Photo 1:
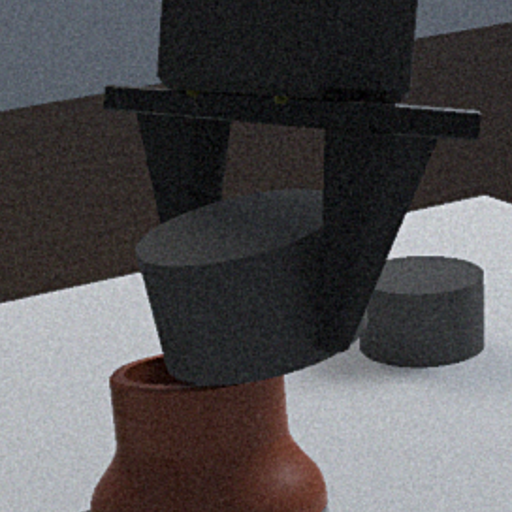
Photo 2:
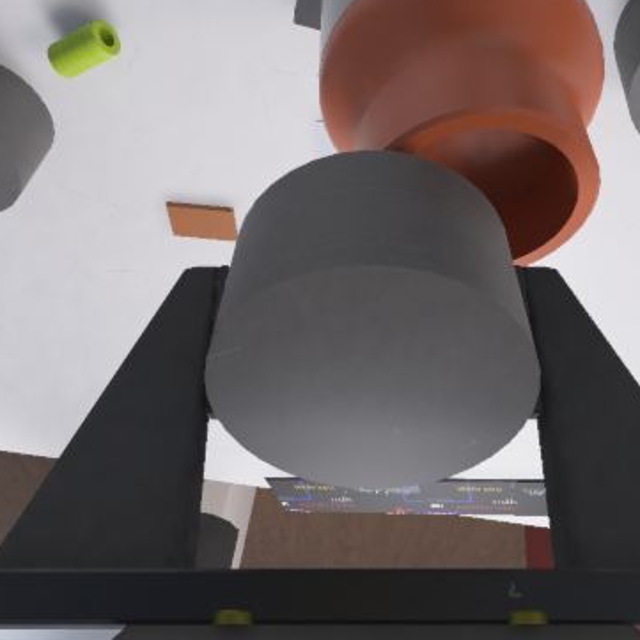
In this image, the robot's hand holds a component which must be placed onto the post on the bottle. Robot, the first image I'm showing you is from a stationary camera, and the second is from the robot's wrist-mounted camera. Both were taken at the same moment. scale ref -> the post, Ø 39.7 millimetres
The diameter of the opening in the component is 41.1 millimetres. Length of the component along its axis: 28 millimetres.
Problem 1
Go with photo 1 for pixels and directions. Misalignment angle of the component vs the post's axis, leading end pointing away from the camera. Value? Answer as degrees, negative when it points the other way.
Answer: +7
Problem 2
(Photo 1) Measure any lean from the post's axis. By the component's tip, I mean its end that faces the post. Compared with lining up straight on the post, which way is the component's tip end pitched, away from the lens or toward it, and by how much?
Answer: Away from the lens, 7°
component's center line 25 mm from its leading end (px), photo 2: (371, 379)
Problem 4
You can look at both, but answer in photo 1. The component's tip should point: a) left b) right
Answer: a
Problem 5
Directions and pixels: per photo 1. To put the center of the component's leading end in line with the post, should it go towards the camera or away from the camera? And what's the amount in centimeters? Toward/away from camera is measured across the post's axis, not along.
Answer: away, 1.0 cm
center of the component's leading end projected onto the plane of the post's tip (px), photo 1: (269, 371)
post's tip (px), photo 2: (478, 206)
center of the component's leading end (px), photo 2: (371, 268)
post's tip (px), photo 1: (195, 367)
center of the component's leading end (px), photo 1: (266, 342)
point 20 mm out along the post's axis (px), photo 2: (494, 302)
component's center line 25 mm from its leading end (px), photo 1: (241, 237)
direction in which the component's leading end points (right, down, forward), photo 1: [0.22, 0.90, 0.38]
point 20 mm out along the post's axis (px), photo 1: (187, 280)
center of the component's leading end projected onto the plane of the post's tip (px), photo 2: (370, 239)
